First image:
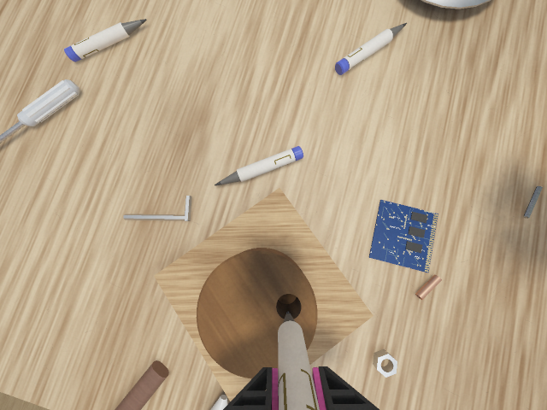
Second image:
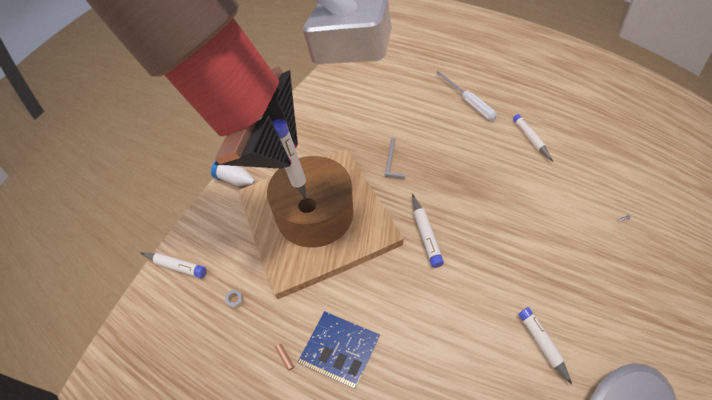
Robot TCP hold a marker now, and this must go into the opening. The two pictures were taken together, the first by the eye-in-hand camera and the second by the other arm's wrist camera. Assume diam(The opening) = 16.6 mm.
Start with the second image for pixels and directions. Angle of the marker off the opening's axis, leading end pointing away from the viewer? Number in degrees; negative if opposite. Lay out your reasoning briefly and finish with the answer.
If it were straight, the marker would be seen about 37° from end-on
It's seen about 40° from end-on
Its tail end leans 40 - 37 = 3° away from the viewer, so its leading end points toward the viewer
=> -3
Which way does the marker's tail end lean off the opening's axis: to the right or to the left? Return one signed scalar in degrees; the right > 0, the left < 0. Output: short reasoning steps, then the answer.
Leading end at (305, 199)
50 mm back along its center line: (290, 160)
If it were straight, that would be at (296, 161)
The difference has a component of 5.7 px to the left
At about 1.29 px/mm, that's 5.7 / 1.29 = 4.4 mm
Its tail end leans asin(4.4 / 50) = 5° that way, so its leading end points to the right
=> -5
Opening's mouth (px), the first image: (288, 306)
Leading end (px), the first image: (287, 312)
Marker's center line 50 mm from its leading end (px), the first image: (294, 366)
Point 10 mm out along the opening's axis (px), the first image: (289, 311)
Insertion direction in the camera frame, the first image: [0.02, 0.14, 0.99]
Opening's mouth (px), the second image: (307, 205)
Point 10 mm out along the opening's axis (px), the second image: (305, 198)
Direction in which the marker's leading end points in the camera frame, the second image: [0.12, 0.61, 0.79]
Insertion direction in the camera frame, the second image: [0.03, 0.60, 0.80]
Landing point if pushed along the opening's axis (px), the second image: (306, 204)
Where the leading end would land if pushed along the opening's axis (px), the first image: (287, 308)
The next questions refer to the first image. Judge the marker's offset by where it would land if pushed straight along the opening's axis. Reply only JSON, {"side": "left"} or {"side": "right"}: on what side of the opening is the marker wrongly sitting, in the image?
{"side": "left"}
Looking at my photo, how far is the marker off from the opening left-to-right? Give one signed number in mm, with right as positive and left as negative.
-1.0 mm
